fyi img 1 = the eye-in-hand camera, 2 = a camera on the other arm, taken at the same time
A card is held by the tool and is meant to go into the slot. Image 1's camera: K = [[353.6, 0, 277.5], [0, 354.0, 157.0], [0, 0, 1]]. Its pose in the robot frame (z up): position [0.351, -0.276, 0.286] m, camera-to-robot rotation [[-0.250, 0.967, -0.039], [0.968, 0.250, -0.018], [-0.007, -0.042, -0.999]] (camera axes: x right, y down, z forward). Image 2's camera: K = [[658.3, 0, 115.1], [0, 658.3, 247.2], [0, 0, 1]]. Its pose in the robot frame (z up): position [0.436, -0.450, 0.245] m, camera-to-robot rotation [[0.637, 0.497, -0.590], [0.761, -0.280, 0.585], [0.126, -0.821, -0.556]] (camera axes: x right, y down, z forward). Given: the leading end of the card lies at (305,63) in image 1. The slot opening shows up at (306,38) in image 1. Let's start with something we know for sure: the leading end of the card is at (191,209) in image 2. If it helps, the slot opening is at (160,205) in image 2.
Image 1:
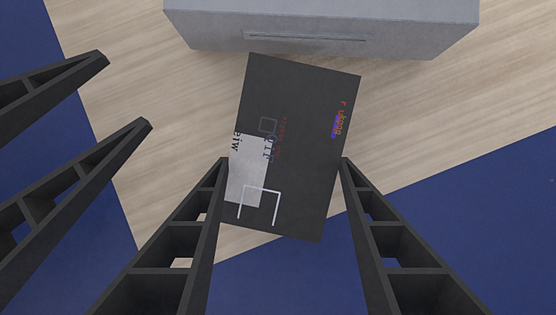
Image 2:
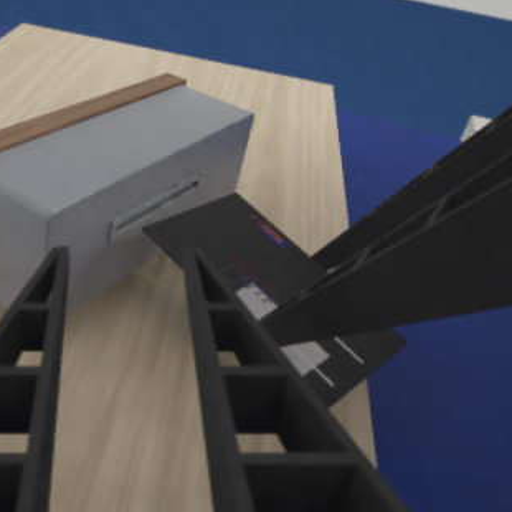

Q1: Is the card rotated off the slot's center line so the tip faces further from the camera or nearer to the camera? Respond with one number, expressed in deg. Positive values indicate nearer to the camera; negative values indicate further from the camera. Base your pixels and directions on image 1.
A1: 12
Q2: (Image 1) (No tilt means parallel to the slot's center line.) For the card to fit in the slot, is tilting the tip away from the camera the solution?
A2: Yes
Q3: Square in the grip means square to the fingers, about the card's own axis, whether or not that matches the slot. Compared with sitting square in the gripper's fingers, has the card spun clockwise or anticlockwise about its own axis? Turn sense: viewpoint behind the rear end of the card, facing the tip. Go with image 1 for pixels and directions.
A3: anticlockwise
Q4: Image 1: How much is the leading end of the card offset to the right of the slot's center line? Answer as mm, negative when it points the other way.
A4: -0.1
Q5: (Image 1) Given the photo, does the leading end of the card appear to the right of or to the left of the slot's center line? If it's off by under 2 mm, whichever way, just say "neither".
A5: neither
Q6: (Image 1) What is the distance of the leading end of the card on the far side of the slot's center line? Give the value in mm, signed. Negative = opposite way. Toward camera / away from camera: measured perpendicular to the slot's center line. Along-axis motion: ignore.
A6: -4.9
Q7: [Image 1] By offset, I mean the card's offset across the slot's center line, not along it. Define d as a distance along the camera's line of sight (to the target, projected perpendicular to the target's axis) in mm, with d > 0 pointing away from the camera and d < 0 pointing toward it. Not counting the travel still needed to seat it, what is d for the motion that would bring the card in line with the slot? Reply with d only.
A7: 4.9
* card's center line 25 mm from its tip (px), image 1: (294,115)
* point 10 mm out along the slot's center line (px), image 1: (306,59)
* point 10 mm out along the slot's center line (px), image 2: (181,215)
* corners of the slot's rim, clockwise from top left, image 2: (117,227), (199,180), (197,186), (116,233)
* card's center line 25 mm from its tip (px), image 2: (237,252)
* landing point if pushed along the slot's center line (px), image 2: (162,194)
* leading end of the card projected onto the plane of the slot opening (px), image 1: (306,34)
